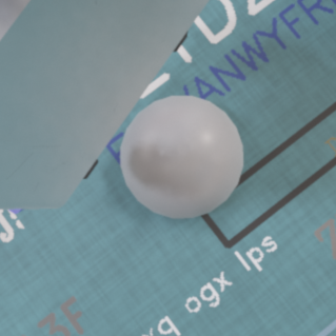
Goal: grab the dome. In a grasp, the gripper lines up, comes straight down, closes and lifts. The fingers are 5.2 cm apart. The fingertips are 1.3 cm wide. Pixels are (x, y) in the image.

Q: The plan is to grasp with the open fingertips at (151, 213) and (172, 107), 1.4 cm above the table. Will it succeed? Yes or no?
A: No
